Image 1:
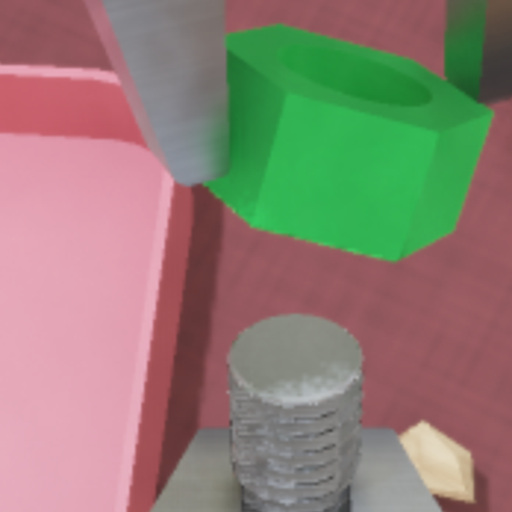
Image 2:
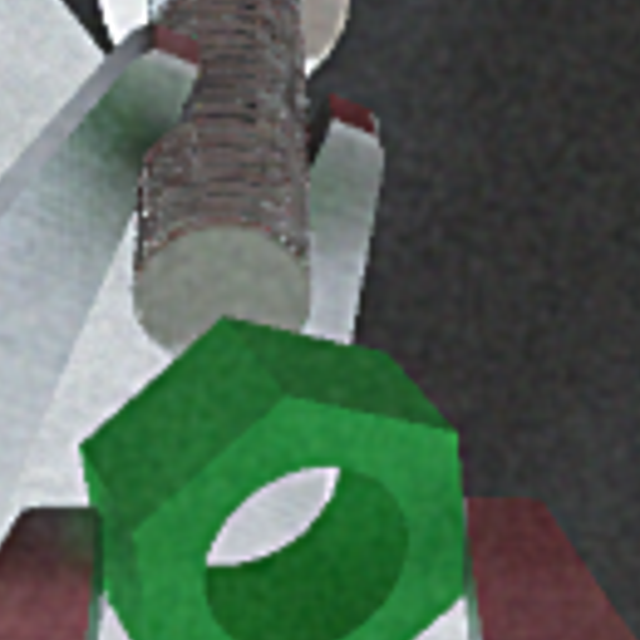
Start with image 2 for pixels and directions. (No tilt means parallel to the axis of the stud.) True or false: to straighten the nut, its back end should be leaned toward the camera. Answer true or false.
false
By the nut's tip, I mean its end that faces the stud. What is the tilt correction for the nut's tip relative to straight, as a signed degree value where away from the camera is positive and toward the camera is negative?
-8°
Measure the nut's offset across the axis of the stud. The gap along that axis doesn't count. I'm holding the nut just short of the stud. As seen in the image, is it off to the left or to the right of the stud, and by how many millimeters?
To the right, 1.4 mm
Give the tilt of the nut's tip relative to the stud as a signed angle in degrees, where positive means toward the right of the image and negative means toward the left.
-20°
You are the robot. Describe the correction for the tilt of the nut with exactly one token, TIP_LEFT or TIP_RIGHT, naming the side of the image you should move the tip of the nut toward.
TIP_RIGHT
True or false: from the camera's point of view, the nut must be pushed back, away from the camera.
False
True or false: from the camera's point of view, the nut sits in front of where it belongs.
False
